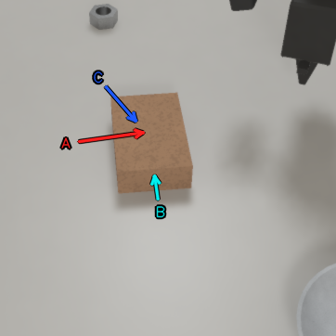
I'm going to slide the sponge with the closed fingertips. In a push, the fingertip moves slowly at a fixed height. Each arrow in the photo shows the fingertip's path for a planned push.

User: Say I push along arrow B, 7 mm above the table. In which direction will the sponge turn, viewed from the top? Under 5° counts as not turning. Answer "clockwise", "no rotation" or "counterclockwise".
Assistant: no rotation
